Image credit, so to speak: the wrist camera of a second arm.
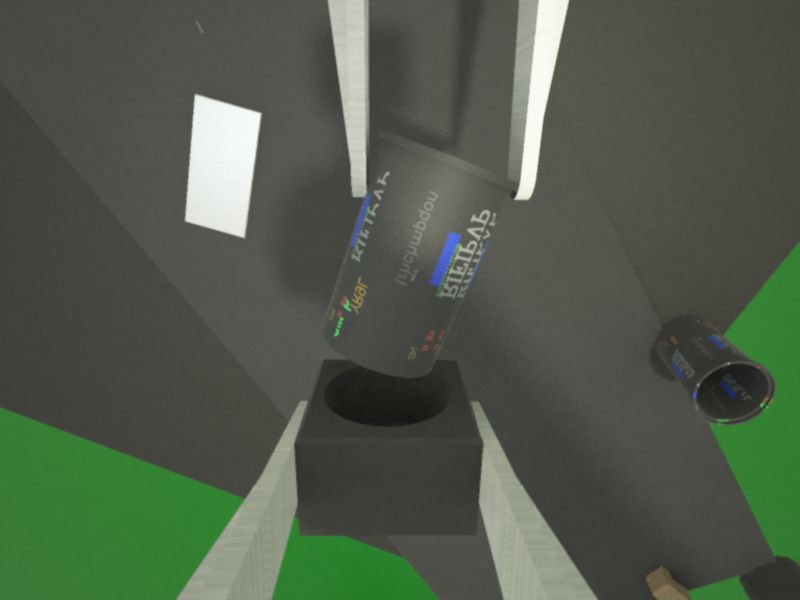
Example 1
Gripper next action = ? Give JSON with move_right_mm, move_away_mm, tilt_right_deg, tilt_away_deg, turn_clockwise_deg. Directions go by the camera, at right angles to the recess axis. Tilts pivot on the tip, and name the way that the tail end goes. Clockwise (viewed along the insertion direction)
{"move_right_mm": 3.2, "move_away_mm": -0.1, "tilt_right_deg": -20, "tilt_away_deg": -1, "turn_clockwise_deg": 0}
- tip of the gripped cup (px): [377, 346]
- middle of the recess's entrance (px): [387, 391]
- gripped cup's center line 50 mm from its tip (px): [438, 189]
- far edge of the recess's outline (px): [387, 363]
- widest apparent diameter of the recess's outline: 127 px
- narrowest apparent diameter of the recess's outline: 63 px
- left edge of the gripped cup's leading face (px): [321, 327]
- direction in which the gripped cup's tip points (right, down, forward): [-0.35, 0.90, 0.26]
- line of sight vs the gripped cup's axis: 68 degrees
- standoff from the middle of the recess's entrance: 15.4 mm
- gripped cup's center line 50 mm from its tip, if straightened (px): [377, 178]
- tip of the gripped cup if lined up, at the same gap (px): [388, 346]
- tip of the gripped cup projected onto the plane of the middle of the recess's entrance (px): [377, 391]
